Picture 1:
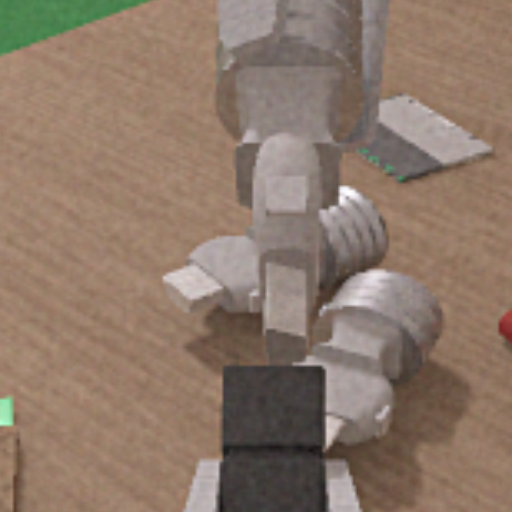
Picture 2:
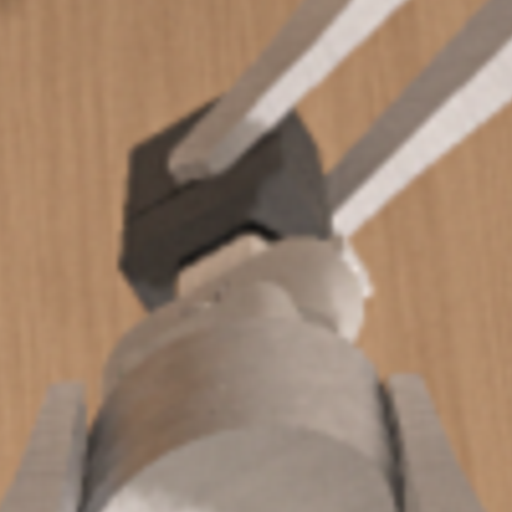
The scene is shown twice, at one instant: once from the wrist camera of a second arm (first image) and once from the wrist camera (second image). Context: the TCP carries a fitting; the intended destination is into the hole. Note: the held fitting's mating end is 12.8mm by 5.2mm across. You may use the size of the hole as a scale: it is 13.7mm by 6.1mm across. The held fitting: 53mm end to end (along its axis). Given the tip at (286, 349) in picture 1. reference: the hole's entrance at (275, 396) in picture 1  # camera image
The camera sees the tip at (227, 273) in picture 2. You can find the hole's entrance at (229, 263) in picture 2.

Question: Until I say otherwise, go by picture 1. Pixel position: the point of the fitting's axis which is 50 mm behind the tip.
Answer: (289, 22)
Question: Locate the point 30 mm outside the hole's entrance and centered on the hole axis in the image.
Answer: (278, 186)
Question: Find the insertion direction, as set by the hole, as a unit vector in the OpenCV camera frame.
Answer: [-0.01, 0.94, -0.33]
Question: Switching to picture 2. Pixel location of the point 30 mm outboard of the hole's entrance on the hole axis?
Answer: (235, 390)
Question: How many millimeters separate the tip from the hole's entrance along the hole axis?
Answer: 6.2 mm
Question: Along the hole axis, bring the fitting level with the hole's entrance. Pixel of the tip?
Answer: (226, 250)
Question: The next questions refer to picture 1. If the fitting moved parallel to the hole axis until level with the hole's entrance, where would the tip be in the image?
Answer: (285, 395)
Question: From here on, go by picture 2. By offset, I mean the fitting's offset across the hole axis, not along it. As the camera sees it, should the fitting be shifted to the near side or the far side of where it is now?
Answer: the far side
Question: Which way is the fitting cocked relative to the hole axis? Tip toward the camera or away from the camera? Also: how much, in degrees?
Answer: toward, 0.1°
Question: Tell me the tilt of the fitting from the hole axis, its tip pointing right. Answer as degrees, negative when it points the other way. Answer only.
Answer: +0.1
